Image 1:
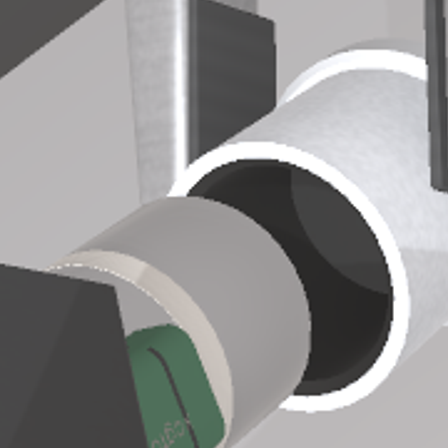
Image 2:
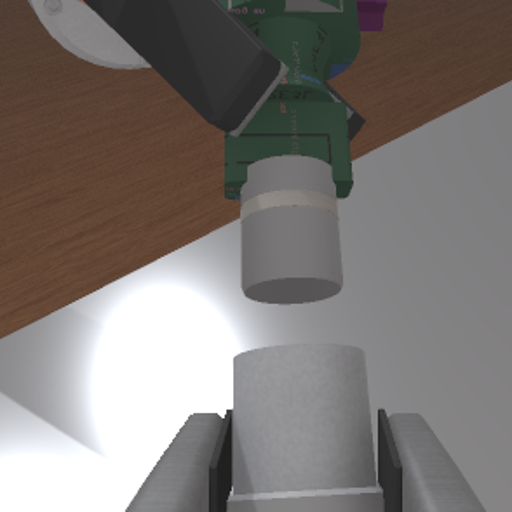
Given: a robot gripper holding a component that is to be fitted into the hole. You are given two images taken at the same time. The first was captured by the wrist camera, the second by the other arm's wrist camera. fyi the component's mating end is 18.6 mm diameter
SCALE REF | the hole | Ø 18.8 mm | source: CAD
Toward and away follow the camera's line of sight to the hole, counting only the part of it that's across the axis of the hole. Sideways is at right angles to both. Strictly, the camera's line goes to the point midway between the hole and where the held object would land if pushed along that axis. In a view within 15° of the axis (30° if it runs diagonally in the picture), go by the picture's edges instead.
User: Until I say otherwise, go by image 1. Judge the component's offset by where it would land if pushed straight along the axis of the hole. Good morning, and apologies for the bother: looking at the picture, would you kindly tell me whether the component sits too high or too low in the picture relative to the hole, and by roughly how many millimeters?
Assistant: Too high, by 2 mm
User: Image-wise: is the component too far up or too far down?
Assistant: Too far up
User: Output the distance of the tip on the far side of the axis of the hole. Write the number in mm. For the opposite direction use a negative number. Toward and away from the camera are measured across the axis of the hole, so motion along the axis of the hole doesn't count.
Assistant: -1
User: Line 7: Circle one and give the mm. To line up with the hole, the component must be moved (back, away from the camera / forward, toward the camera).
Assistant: Back, away from the camera, 1 mm
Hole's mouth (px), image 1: (278, 277)
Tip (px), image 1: (209, 304)
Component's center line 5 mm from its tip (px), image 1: (177, 328)
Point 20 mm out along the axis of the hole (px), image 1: (155, 373)
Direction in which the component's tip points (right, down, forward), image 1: [0.56, -0.21, 0.80]
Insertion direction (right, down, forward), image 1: [0.56, -0.21, 0.80]
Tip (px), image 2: (292, 291)
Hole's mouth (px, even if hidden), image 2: (298, 357)
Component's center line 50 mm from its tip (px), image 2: (282, 64)
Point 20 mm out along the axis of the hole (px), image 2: (293, 249)
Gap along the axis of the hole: 11 mm
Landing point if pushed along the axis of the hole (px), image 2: (295, 355)
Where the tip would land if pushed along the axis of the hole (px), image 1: (277, 253)
